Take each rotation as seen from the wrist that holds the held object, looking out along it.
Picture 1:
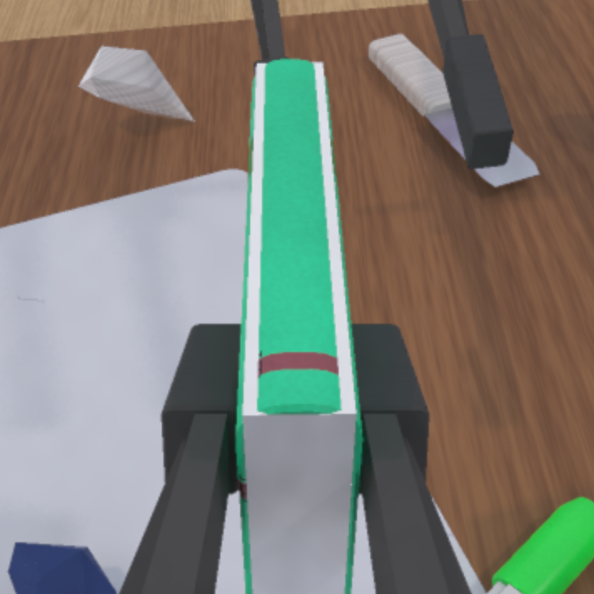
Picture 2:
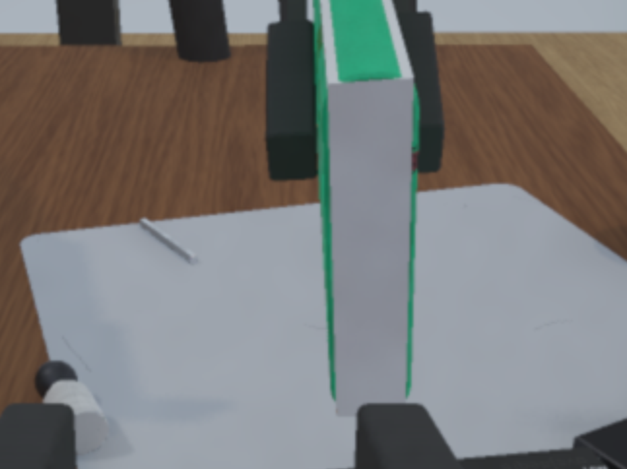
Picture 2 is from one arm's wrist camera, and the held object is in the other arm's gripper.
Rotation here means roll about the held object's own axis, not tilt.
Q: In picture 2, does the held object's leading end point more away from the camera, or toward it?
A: toward
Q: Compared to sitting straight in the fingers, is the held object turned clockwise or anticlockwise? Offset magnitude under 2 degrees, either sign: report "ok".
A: ok
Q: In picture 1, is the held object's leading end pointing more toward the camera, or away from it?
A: away
